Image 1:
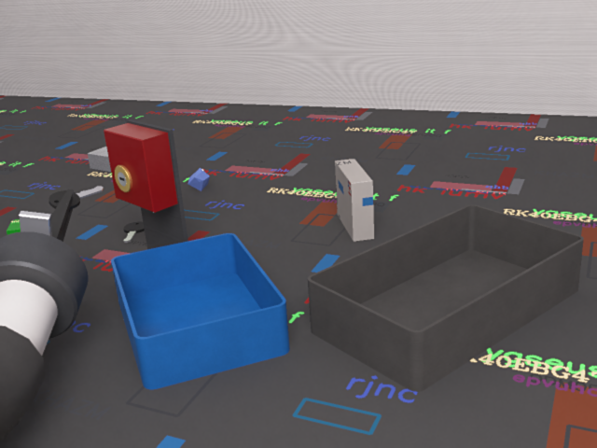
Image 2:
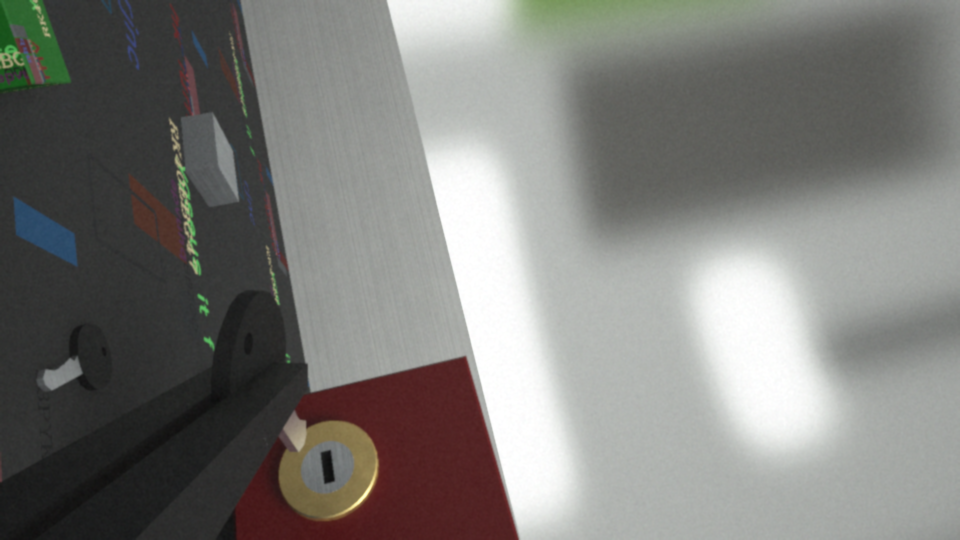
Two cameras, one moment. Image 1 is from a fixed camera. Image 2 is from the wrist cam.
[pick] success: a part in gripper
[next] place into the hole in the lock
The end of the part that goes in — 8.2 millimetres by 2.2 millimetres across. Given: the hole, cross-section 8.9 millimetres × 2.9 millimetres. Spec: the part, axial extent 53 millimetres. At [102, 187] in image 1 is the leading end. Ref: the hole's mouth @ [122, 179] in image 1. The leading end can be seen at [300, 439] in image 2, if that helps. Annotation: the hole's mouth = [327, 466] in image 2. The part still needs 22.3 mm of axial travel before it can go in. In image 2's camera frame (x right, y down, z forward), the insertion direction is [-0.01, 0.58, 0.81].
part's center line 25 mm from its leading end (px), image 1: [78, 195]
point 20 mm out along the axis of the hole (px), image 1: [104, 185]
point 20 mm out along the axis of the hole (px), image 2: [311, 440]
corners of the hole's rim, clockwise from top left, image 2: [320, 452], [331, 449], [335, 481], [324, 484]
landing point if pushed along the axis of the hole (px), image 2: [319, 468]
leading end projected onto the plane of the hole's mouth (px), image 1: [122, 181]

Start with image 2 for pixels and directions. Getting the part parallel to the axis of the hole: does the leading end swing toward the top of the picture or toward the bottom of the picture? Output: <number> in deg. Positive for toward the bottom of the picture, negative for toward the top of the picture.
0.0

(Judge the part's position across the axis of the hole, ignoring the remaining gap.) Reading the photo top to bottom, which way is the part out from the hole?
Toward the bottom

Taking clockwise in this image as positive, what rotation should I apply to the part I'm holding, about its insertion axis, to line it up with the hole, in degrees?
-17.7°

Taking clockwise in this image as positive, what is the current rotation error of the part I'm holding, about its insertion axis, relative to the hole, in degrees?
+17.7°

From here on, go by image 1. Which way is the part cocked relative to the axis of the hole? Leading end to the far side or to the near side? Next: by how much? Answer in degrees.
0.0°

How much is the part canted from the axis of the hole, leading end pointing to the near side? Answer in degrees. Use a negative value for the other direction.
0.0
